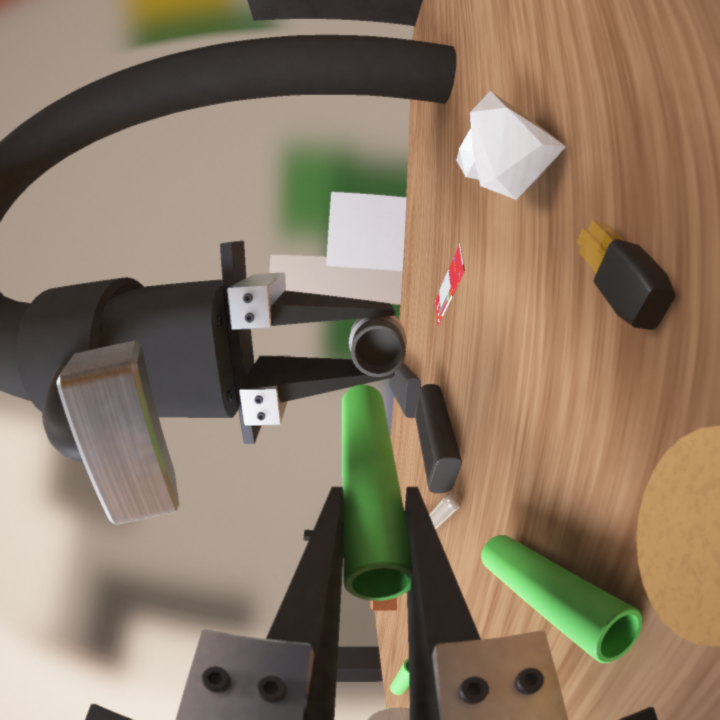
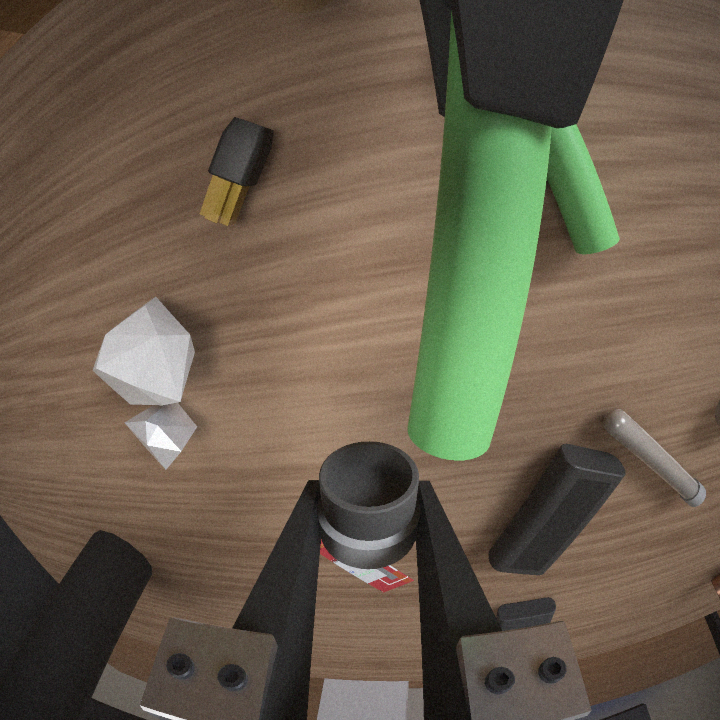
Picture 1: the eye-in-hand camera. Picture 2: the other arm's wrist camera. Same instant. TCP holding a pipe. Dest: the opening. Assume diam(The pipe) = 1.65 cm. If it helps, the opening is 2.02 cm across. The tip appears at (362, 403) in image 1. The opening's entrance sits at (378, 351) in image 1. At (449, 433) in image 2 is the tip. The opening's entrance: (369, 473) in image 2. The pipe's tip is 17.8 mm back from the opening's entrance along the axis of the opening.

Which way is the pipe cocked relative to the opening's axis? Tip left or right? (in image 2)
left
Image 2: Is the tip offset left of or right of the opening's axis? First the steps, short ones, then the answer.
Tip at (449, 433), opening at (369, 473)
Gap along the axis ≈ 17.8 mm
Pushed straight in, it lands at (438, 493)
Its miss has a component of 71.2 px right
Scale that way ≈ 4.41 px/mm
Offset = 71.2 / 4.41 = 16.1 mm
Final answer: right
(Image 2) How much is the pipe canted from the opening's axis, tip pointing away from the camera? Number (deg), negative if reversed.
-5
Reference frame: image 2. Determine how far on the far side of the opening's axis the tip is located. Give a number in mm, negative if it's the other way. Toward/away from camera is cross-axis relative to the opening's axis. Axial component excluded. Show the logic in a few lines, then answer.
Image 2: tip at (449, 433), opening at (369, 473)
Image 1: tip at (362, 403), opening at (378, 351)
Let g be the gap along the axis, d the offset away from image 2's camera, and s the offset to the right in image 2
s ≈ 16.2 mm
In image 2 it looks 7.6 mm out along the axis: 0.69 g + 0.72 d - 0.09 s = 7.6
In image 1 it looks -7.0 mm across the axis (right is positive): 0.99 d - 0.16 s = -7.0
Solving: g = 17.8 mm, d = -4.5 mm
Final answer: -4.5
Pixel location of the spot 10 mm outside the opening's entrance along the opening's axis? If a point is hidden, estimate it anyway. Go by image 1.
(378, 359)
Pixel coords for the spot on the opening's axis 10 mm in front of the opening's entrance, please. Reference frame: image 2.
(369, 441)
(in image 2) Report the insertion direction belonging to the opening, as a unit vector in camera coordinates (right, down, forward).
[0.01, 0.87, 0.50]
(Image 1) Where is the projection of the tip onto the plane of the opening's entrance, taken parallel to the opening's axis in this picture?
(363, 385)
